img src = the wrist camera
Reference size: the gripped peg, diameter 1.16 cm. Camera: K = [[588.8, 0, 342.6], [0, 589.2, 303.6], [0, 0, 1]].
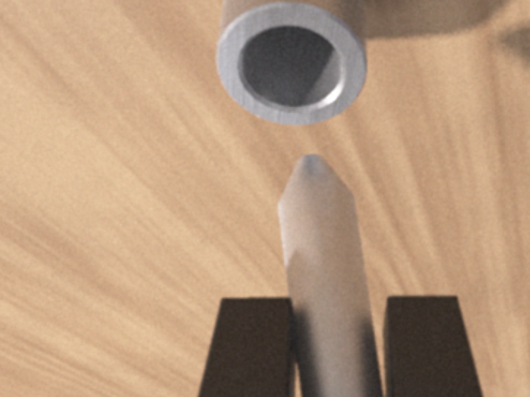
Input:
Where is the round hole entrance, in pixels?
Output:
[292, 72]

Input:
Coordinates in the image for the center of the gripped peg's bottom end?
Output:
[310, 160]

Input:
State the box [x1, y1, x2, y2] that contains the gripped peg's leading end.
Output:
[297, 153, 323, 166]

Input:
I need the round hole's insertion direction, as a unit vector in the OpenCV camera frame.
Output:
[-0.01, -0.89, 0.46]

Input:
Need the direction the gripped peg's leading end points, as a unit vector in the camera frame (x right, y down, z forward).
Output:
[-0.13, -0.97, 0.22]

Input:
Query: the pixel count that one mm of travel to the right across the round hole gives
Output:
7.1

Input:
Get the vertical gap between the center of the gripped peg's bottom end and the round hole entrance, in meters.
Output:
0.006 m

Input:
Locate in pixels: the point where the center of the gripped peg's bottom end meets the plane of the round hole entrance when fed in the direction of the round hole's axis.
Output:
[311, 129]

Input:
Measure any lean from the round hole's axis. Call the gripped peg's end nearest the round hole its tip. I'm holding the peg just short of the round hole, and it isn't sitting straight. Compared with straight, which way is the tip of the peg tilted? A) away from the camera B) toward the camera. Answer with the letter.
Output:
B

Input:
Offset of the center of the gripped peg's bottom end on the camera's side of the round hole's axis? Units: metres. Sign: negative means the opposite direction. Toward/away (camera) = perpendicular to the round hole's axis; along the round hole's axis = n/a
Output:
-0.011

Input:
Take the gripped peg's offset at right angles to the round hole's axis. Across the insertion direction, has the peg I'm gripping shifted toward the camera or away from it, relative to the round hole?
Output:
It has shifted away from the camera.

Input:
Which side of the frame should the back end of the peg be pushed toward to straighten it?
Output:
Left

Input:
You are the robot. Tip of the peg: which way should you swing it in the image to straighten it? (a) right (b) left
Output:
a
